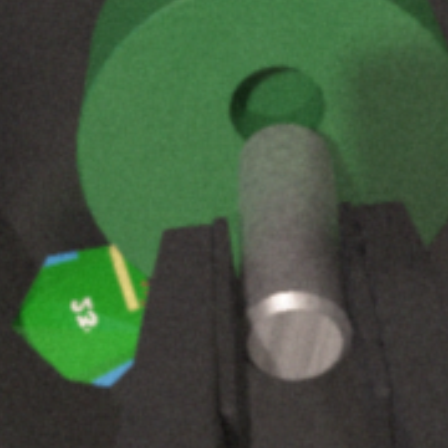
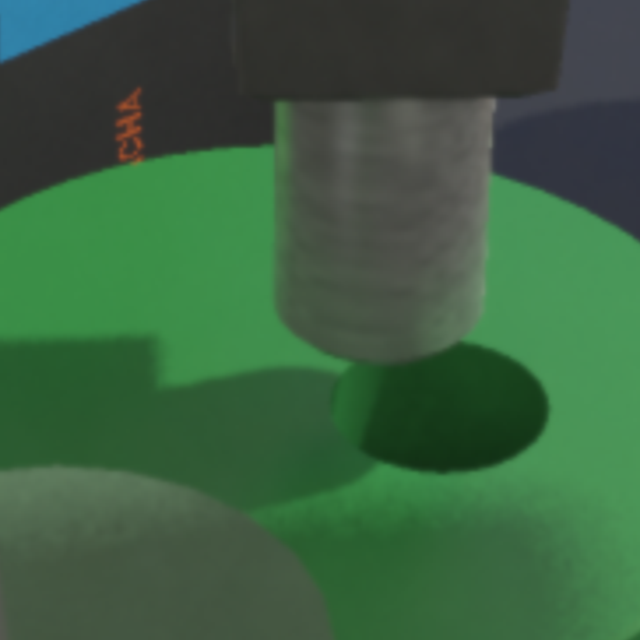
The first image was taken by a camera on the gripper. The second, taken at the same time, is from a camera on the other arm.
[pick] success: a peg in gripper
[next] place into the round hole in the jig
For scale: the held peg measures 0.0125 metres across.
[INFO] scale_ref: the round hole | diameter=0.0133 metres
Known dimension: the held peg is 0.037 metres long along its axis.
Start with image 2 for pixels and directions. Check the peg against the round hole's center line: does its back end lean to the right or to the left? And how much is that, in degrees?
0 deg
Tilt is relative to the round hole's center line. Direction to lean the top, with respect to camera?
Toward the camera.
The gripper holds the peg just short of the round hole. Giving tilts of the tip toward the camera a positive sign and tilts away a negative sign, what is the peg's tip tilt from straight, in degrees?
+2°
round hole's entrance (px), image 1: x=277, y=109
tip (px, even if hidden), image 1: x=284, y=159
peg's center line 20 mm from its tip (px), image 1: x=289, y=249
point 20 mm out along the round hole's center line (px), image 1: x=288, y=190
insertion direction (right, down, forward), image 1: [-0.06, -0.56, 0.82]
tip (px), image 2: x=377, y=316
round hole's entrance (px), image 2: x=439, y=404
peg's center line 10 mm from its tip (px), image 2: x=382, y=173
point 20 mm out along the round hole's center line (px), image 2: x=451, y=129
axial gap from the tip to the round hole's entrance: 6.9 mm
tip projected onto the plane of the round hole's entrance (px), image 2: x=375, y=408
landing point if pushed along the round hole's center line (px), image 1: x=281, y=133
